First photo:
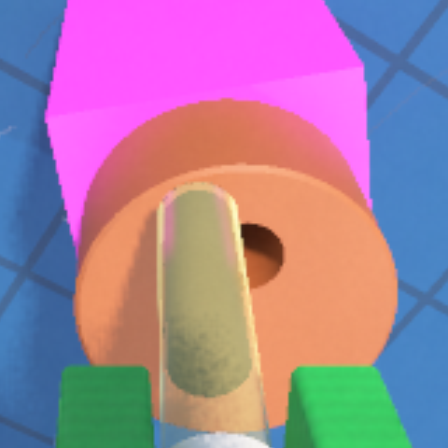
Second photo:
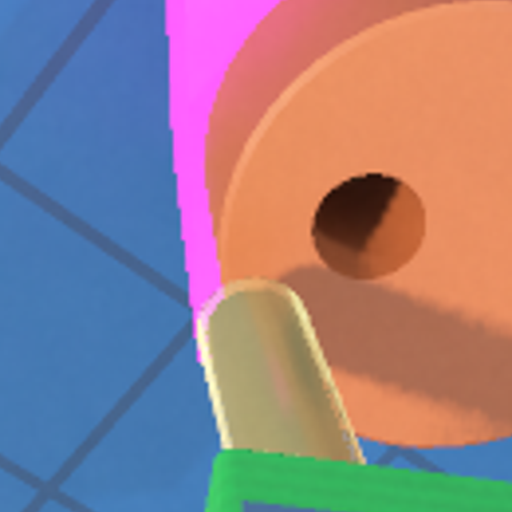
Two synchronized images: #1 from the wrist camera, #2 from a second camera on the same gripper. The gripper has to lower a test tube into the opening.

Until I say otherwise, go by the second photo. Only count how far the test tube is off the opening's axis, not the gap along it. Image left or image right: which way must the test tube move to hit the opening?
Image right
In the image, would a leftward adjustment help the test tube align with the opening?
No
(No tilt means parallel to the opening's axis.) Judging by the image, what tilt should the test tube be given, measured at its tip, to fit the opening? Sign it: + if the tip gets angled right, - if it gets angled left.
3°
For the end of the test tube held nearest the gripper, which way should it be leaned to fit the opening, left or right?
left
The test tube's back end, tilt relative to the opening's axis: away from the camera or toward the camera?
Away
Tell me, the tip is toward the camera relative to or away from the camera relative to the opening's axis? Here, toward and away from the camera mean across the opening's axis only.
Away
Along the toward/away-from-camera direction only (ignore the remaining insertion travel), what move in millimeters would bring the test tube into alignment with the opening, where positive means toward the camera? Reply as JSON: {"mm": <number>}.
{"mm": 2.7}
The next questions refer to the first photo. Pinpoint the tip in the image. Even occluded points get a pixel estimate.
(197, 213)
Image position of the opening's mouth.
(245, 257)
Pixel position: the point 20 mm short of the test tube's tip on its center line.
(203, 290)
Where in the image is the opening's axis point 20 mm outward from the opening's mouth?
(259, 324)
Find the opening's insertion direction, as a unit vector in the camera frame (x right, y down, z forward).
[0.02, -0.50, 0.87]
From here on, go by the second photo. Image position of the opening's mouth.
(369, 227)
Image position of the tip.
(250, 323)
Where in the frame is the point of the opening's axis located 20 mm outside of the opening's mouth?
(402, 305)
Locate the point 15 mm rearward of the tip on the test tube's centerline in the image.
(272, 393)
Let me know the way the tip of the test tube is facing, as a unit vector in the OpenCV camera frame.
[-0.12, -0.49, 0.86]
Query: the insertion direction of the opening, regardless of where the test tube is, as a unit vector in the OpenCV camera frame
[-0.05, -0.47, 0.88]
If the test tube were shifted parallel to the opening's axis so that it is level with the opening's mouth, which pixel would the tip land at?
(243, 288)
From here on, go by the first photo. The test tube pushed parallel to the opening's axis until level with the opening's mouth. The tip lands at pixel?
(193, 187)
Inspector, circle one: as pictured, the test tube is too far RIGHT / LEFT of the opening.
Left
